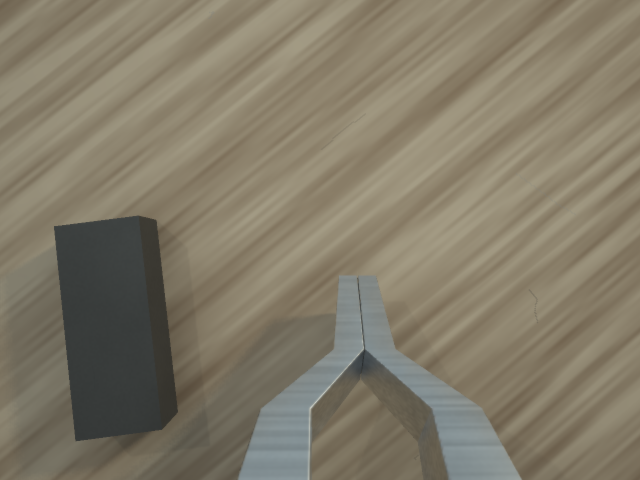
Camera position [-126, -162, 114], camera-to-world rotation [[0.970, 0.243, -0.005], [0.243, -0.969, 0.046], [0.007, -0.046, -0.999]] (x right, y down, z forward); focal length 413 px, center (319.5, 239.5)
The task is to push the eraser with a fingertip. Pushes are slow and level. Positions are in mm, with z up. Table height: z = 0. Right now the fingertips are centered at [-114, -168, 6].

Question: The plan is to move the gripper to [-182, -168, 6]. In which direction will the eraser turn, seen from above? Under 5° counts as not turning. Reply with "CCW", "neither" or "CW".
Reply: CCW
